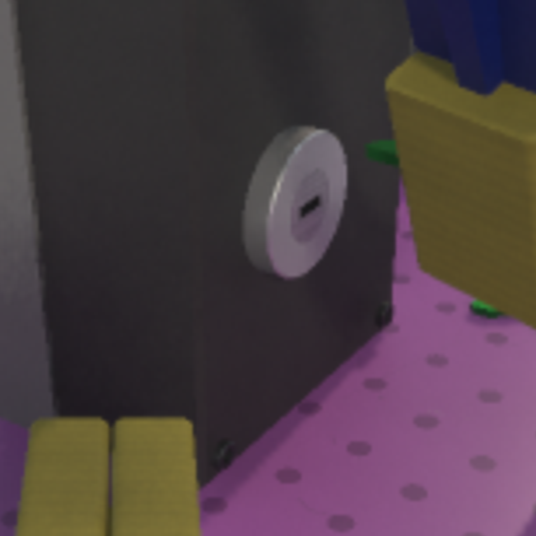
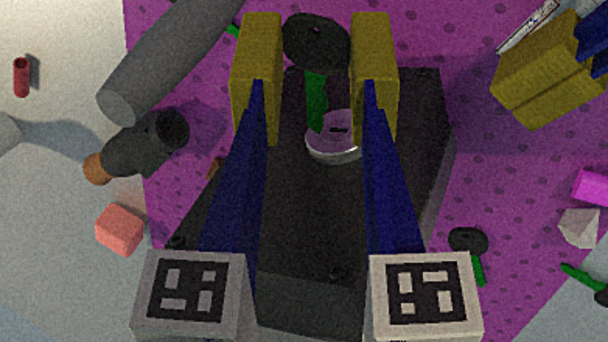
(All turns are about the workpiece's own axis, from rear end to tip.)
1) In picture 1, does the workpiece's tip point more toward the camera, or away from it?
away

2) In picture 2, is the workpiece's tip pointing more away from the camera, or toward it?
away

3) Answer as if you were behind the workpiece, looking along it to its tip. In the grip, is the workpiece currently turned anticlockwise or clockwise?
clockwise
